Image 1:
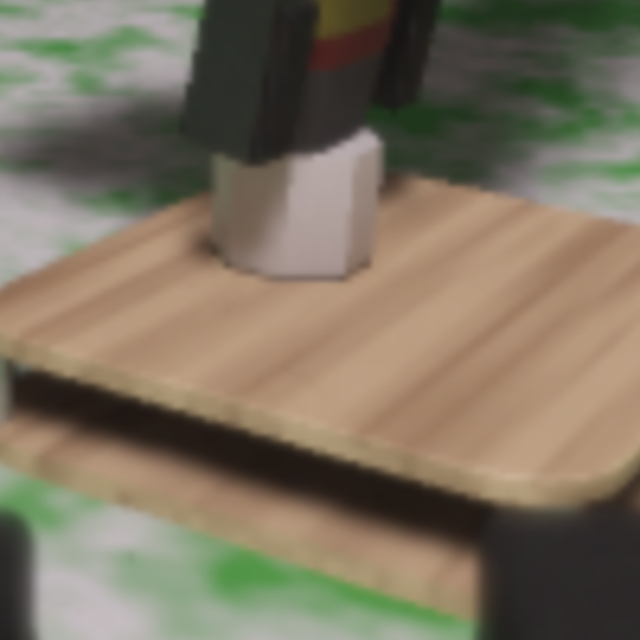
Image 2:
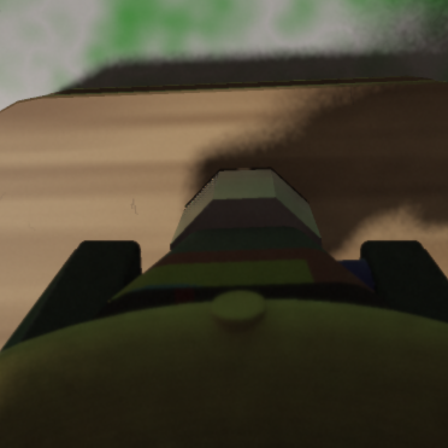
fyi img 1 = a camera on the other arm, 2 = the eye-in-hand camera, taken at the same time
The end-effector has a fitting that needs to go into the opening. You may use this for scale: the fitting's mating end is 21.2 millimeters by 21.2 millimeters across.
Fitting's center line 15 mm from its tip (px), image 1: [298, 149]
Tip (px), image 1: [291, 253]
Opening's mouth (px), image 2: [247, 228]
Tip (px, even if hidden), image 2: [247, 228]
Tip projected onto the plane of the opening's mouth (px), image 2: [247, 228]
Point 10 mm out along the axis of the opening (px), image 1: [295, 185]
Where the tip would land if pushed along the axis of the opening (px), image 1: [291, 254]
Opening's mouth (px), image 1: [291, 254]
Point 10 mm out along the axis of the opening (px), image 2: [247, 251]
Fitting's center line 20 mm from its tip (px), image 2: [246, 282]
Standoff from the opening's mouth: 0 mm
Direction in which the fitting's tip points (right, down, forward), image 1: [-0.06, 0.98, 0.17]
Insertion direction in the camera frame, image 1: [-0.06, 0.98, 0.16]
